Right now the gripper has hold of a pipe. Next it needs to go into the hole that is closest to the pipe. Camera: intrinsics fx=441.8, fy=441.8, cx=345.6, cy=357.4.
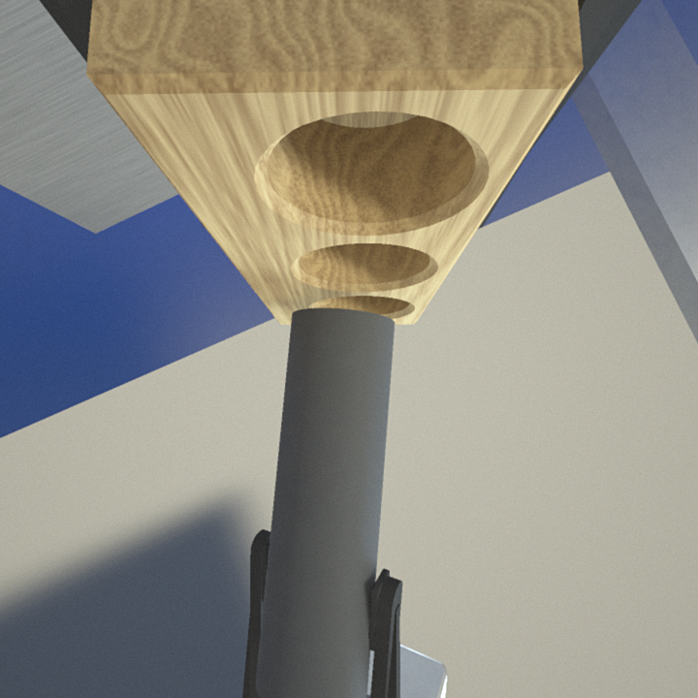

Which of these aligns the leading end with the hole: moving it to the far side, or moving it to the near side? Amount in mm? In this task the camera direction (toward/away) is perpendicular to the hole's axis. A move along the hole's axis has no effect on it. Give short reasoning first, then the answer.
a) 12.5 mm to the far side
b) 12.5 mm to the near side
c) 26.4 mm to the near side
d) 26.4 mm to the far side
Leading end at (343, 319), hole at (361, 310)
Gap along the axis ≈ 6.2 mm
Pushed straight in, it lands at (343, 301)
Its miss has a component of 8.9 px to the near side
Scale that way ≈ 0.71 px/mm
Offset = 8.9 / 0.71 = 12.5 mm
Final answer: a

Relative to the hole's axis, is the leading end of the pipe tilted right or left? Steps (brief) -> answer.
Leading end at (343, 319)
50 mm back along its center line: (330, 470)
If it were straight, that would be at (343, 471)
The difference has a component of 13.3 px left
At about 3.09 px/mm, that's 13.3 / 3.09 = 4.3 mm
Its back end leans asin(4.3 / 50) = 5° that way, so its leading end points right
Final answer: Right

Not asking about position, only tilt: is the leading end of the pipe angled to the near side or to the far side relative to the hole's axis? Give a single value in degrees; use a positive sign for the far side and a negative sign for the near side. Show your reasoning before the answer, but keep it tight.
If it were straight, the pipe would be seen about 77° from end-on
It's seen about 79° from end-on
Its back end leans 79 - 77 = 2° to the far side, so its leading end points to the near side
Final answer: -2

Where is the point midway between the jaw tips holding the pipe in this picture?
(323, 556)

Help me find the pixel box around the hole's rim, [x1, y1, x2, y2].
[313, 297, 409, 320]

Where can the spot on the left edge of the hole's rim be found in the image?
(313, 310)

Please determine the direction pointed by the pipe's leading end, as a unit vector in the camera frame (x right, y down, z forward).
[0.08, -0.99, 0.10]
